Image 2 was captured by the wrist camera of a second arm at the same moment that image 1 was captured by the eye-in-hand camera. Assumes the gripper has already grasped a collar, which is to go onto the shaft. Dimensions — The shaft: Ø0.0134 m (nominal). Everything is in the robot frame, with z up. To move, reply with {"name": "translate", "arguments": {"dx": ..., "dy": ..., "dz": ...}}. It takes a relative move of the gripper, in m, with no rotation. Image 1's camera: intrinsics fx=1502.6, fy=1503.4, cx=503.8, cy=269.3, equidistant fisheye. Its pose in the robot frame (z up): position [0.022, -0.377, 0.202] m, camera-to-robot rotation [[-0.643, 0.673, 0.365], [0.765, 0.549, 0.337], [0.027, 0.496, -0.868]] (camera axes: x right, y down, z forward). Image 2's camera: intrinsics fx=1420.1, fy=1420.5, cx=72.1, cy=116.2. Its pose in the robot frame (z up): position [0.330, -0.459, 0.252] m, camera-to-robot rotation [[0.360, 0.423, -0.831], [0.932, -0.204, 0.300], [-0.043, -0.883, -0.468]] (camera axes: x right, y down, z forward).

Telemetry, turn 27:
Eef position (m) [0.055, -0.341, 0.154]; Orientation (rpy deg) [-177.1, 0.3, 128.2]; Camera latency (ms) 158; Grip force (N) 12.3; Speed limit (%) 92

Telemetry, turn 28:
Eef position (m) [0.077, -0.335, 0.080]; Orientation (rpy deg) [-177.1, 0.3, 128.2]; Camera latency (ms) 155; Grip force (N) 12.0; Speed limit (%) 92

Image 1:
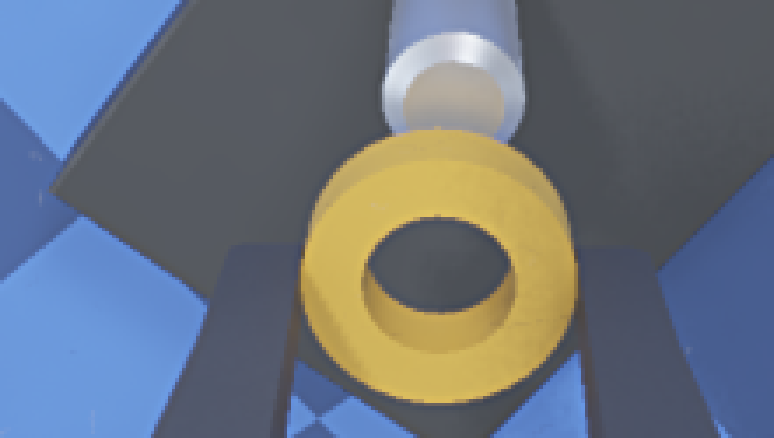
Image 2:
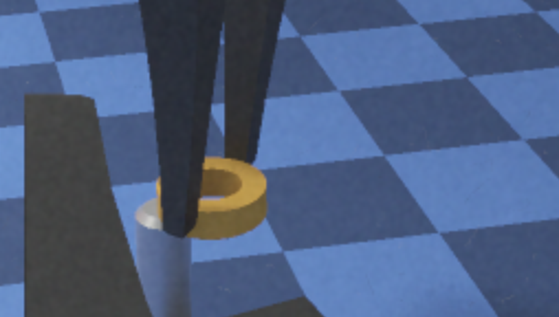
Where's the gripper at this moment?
[0.077, -0.335, 0.080]
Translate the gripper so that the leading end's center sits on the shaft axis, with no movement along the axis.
{"name": "translate", "arguments": {"dx": -0.011, "dy": -0.007, "dz": 0.000}}
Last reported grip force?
12.0 N
